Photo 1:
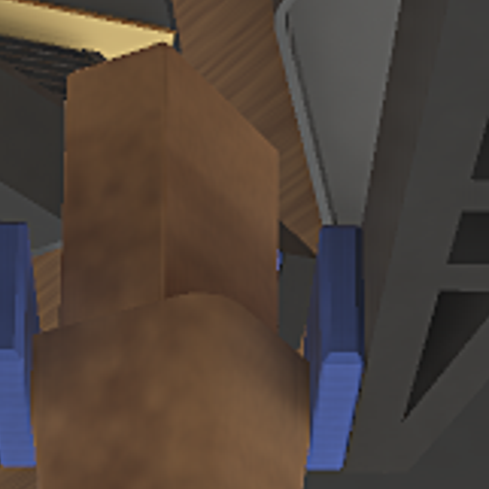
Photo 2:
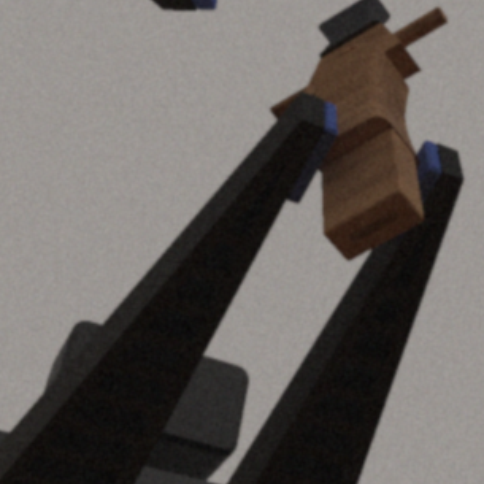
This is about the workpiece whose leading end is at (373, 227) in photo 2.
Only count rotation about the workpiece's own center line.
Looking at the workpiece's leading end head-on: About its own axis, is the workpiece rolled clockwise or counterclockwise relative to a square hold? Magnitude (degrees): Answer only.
Clockwise, 31 degrees
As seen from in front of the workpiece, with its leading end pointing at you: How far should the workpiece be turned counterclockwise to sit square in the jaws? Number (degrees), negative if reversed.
31
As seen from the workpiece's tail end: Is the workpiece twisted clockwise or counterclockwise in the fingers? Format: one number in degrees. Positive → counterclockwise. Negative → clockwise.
31
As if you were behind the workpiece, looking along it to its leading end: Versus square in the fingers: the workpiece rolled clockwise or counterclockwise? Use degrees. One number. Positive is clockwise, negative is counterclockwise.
-31
